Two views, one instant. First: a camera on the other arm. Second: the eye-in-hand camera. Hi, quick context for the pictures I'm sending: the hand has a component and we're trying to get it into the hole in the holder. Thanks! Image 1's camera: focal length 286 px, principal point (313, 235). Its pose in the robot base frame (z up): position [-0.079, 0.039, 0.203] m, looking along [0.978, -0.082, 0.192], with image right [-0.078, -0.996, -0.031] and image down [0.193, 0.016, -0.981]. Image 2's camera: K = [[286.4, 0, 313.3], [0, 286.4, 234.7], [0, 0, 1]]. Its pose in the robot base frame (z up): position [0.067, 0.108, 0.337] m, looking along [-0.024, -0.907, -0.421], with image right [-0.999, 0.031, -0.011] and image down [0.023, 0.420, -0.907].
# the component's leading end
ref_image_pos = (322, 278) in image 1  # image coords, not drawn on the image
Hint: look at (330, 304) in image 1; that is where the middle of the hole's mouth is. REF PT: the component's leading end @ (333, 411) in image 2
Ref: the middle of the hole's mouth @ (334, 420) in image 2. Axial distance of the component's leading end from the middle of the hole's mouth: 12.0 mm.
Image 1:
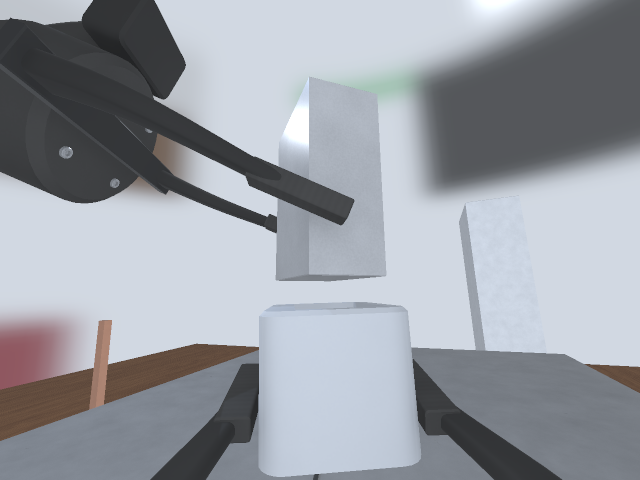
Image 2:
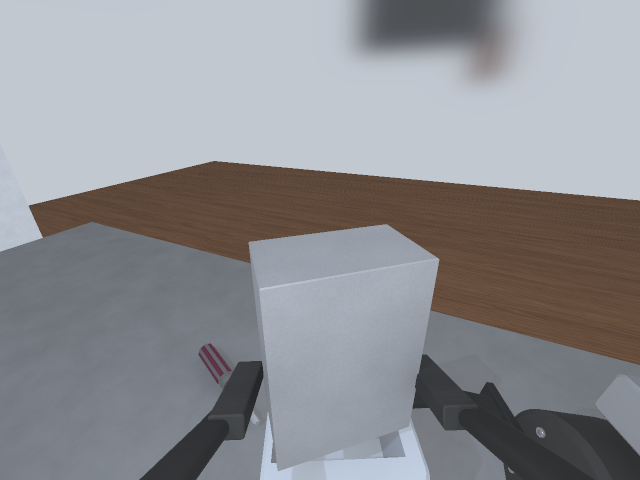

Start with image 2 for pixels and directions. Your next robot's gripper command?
Twist the component 15 deg clockwise, as seen from its tail end. Move the component 0.0007 m right and 0.0035 m farther from the camera. Then guide it straight in.
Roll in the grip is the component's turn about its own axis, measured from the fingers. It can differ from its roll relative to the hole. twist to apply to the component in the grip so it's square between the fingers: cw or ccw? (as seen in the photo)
cw
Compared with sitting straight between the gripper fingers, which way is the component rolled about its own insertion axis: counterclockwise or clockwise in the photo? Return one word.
counterclockwise
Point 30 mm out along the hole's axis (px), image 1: (328, 240)
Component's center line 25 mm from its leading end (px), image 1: (322, 227)
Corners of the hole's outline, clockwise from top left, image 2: (277, 391), (385, 386), (405, 456), (270, 463)
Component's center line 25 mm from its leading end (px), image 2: (334, 371)
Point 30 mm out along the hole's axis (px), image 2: (335, 377)
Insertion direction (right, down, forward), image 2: [0.02, 0.91, 0.42]
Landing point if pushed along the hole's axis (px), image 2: (333, 427)
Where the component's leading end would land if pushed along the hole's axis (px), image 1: (323, 305)
